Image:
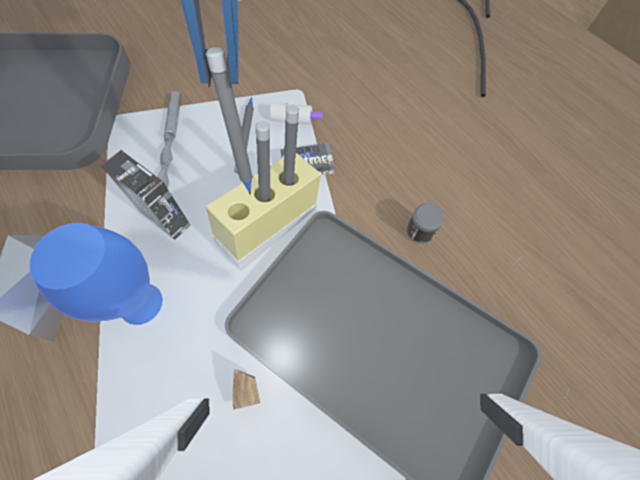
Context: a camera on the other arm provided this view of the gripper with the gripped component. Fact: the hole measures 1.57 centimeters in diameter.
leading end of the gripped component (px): (250, 194)
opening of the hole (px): (238, 210)
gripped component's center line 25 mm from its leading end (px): (243, 166)
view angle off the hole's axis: 36°
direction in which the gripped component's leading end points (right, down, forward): [0.03, 0.63, 0.78]
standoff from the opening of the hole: 19 mm
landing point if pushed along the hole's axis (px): (251, 211)
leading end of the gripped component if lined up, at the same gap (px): (236, 194)
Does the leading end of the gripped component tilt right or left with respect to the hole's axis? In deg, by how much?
7° right
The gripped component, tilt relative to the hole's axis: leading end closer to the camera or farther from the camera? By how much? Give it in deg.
9° closer
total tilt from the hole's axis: 11°
